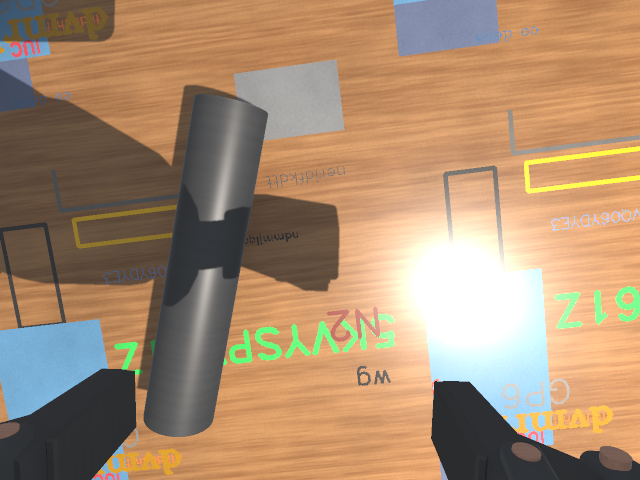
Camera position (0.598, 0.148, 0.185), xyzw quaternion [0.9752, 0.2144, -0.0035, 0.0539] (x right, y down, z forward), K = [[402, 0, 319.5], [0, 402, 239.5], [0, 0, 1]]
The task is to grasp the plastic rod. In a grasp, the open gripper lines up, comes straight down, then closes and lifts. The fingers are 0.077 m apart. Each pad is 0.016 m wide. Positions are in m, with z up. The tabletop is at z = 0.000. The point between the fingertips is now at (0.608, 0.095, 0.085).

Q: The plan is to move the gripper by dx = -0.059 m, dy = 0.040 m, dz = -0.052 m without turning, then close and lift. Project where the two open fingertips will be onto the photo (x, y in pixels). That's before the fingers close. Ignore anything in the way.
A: (98, 173) and (301, 178)

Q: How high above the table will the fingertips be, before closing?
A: 0.034 m

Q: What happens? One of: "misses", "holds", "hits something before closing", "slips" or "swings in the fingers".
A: misses

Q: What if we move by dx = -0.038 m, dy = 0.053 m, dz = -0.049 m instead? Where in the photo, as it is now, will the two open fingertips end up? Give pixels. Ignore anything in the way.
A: (159, 165) and (368, 169)

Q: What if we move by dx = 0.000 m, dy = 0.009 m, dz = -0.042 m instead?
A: (201, 319) and (414, 326)

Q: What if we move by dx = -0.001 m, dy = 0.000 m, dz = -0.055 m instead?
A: (200, 329) and (395, 335)

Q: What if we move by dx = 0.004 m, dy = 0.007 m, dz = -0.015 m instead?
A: (180, 358) and (440, 367)
